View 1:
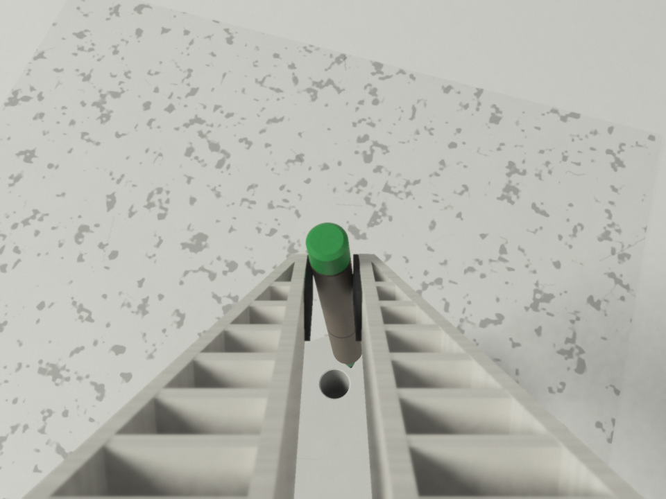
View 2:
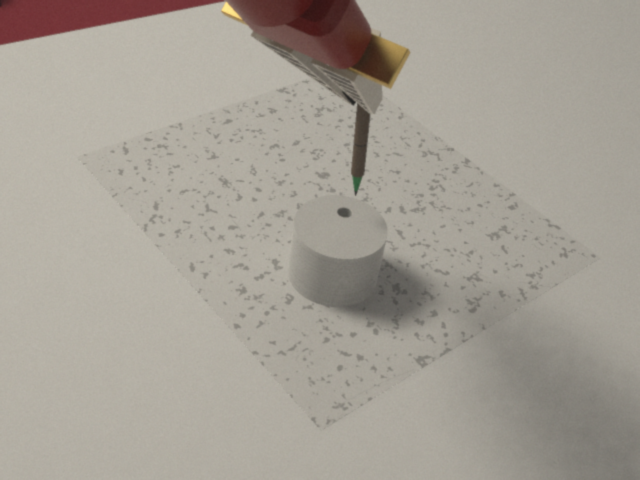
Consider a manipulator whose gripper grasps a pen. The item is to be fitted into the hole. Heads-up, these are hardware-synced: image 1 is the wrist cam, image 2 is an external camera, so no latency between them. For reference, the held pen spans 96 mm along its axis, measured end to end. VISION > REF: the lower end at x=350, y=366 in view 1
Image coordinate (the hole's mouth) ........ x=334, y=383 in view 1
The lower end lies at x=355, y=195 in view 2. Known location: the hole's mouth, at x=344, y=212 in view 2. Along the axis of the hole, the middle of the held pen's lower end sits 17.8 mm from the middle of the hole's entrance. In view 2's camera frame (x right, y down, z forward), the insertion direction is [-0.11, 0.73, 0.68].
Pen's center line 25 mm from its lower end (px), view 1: x=346, y=343
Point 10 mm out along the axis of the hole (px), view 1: x=334, y=376
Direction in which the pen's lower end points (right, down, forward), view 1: [0.08, 0.43, 0.90]
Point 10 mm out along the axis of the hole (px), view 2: x=346, y=201
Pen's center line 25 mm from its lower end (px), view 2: x=358, y=165
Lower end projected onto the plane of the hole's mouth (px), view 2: x=352, y=214
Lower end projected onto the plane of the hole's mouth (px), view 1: x=349, y=381
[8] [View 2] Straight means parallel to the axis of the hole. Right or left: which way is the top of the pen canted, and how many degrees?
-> Left, 4 degrees
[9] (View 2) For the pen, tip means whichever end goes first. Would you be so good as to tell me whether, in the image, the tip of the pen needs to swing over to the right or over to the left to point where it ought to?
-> It needs to swing 4° over to the left.
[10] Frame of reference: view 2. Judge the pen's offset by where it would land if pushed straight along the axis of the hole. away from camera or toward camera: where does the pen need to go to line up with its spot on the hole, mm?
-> away from camera, 1.4 mm
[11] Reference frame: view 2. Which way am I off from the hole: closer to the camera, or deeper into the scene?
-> Closer to the camera.
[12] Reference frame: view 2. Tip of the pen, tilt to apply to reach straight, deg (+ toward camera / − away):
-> -2°
